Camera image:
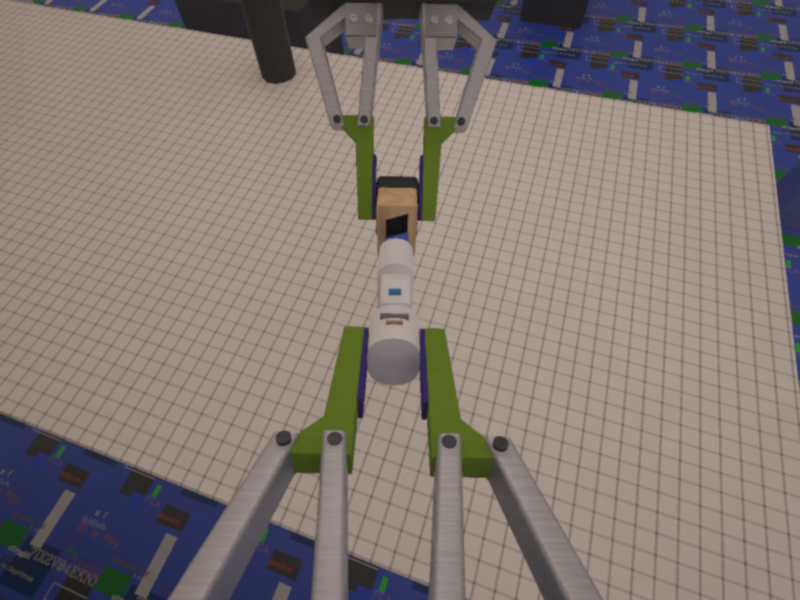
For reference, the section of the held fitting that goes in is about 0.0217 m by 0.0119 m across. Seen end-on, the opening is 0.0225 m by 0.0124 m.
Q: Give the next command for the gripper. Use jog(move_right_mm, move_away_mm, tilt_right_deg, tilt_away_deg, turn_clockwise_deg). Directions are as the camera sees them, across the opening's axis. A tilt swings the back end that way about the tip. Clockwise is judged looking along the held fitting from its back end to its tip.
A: jog(0.0, 0.0, 0, 0, 0)

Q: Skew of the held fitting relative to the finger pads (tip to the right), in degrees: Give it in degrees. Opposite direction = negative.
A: 0

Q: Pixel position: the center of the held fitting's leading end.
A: (396, 249)

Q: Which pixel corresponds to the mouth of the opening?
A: (396, 231)

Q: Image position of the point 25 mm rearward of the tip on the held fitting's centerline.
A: (395, 276)

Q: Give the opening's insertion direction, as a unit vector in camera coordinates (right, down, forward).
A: [0.02, -0.60, 0.80]

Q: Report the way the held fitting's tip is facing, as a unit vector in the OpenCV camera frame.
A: [0.02, -0.60, 0.80]

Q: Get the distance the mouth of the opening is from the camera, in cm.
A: 25.6 cm

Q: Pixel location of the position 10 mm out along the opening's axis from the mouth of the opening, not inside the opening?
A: (396, 240)

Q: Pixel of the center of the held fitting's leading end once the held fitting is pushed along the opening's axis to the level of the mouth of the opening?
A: (396, 231)

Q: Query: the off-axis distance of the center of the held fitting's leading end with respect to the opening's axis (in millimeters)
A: 0
